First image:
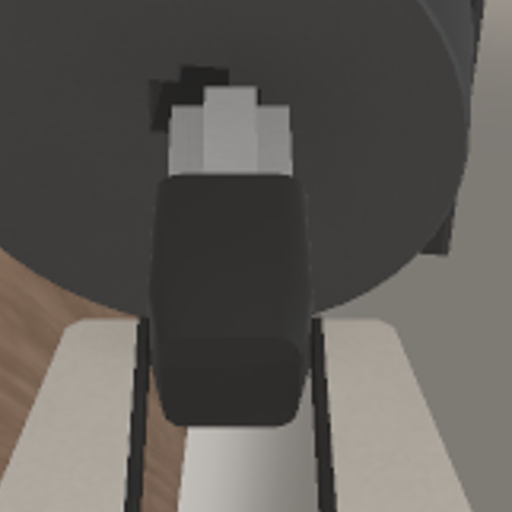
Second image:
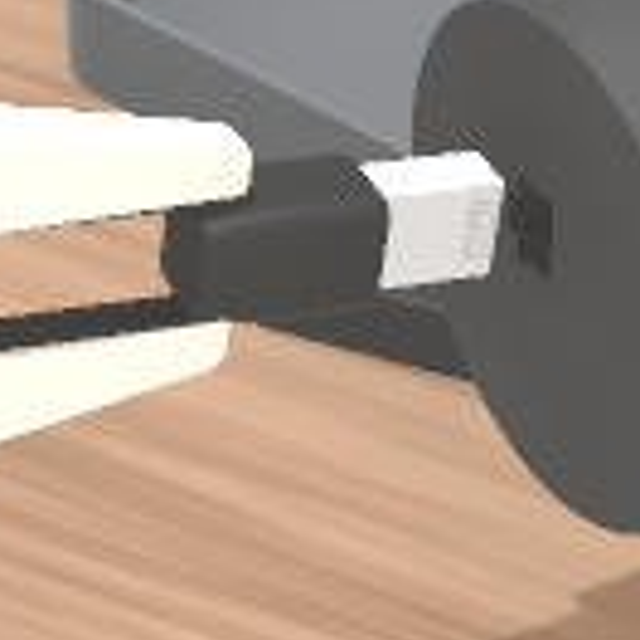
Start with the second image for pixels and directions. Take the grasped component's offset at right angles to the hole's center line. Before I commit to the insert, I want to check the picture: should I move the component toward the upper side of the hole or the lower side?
Move it toward the lower side in the picture.

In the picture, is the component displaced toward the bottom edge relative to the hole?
No

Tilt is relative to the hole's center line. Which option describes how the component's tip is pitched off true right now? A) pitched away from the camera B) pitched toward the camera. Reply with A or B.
A

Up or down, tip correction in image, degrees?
Up 9°

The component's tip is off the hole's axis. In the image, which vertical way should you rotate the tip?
Up

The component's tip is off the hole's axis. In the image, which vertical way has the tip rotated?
Down
